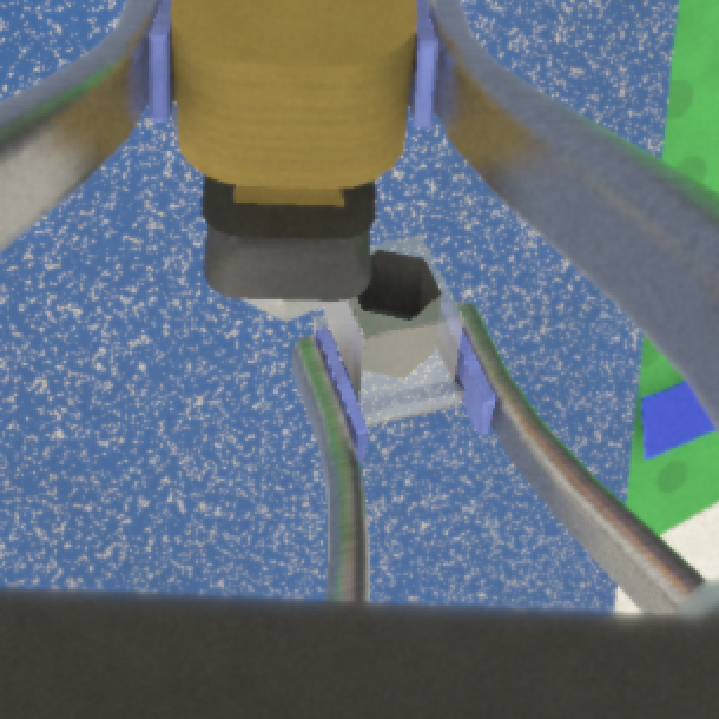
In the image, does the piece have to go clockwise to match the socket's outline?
No.
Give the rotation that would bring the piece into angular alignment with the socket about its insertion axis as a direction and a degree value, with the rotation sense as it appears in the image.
anticlockwise 18 deg
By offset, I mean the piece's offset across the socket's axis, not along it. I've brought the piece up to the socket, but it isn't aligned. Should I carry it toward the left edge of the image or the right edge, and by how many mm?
The right edge, 16.7 mm
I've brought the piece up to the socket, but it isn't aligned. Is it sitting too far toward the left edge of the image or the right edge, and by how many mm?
The left edge, 16.7 mm
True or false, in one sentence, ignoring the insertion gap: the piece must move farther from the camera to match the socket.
True, it must move farther from the camera.
